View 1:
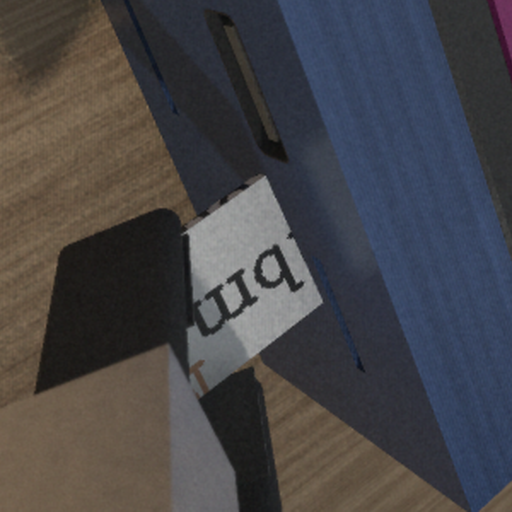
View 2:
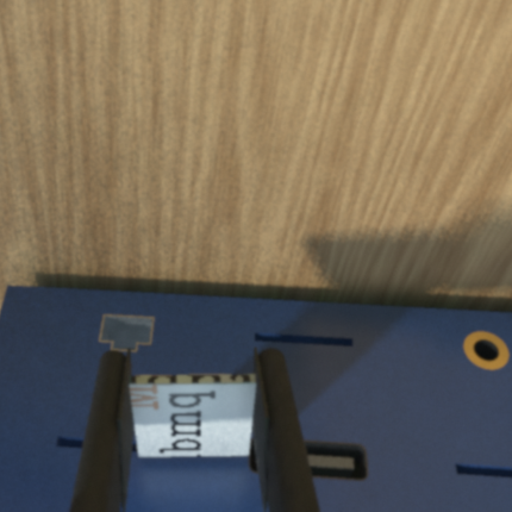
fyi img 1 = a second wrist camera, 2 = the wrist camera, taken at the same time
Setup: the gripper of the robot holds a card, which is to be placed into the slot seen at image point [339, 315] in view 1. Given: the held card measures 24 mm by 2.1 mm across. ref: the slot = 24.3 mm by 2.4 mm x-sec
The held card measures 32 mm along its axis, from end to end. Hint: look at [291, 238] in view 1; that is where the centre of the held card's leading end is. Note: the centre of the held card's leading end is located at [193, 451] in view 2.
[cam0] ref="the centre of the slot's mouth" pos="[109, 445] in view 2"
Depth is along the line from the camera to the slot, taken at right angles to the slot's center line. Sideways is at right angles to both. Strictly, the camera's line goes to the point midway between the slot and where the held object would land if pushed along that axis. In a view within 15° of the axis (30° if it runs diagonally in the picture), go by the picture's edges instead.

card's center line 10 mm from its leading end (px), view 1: [242, 274]
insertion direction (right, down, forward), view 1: [0.80, -0.49, 0.35]
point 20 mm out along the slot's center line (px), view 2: [101, 402]
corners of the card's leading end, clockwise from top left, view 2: [139, 447], [247, 446], [248, 455], [138, 457]
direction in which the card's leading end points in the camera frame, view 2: [0.02, 0.68, 0.73]
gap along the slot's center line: 3.5 mm
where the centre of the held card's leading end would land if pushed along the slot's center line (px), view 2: [193, 458]
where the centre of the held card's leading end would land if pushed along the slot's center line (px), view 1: [308, 226]
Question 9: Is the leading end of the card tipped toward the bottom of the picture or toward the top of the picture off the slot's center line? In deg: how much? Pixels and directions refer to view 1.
0°
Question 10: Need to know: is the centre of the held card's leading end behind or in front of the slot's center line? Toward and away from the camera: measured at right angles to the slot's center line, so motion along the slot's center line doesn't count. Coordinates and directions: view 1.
in front
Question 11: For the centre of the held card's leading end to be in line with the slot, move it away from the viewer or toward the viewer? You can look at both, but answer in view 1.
away
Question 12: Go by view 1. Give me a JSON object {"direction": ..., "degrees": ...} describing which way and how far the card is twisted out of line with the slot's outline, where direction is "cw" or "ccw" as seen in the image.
{"direction": "ccw", "degrees": 5}
